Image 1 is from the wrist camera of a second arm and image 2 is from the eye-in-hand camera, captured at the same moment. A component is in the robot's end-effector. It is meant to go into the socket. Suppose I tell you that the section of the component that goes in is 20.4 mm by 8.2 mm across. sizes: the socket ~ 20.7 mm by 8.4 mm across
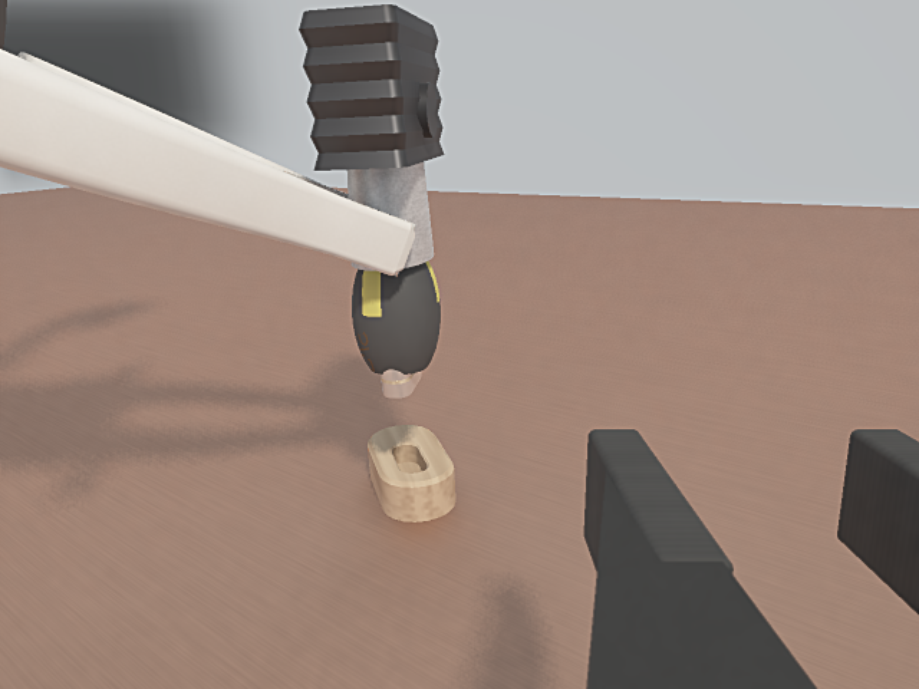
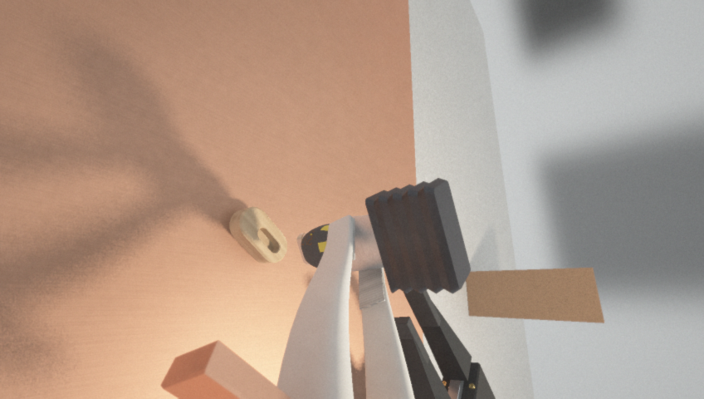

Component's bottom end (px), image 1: (402, 385)
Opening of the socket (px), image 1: (409, 457)
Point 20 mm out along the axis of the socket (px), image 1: (404, 397)
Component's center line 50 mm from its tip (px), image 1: (389, 207)
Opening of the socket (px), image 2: (269, 240)
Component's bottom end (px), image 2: (304, 249)
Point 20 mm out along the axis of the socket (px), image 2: (289, 237)
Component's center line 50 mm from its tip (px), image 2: (369, 241)
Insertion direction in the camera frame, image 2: [-0.79, 0.17, 0.59]
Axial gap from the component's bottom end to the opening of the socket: 27.4 mm
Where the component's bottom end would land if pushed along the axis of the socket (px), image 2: (276, 252)
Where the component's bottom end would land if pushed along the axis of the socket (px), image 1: (409, 472)
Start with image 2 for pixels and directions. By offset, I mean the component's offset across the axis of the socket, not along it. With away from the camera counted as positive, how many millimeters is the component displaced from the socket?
4.8 mm
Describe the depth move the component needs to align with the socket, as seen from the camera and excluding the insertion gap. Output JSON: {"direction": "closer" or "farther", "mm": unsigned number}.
{"direction": "closer", "mm": 4.8}
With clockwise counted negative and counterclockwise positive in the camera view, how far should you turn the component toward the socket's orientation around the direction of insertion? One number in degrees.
+25.9°
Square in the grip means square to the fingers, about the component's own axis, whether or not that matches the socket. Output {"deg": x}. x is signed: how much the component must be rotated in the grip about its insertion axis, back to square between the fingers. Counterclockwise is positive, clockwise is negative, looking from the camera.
{"deg": 25.9}
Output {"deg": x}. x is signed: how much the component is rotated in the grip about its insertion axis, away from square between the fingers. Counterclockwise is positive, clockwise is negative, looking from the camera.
{"deg": -25.9}
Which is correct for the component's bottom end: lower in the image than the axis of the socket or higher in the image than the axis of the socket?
Lower
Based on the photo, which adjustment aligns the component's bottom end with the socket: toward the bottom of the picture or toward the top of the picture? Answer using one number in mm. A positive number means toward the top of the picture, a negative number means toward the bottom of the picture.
+8.6
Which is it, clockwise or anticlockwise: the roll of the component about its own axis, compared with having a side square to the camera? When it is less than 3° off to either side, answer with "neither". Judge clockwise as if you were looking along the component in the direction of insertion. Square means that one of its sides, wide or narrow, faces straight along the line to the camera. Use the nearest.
Anticlockwise
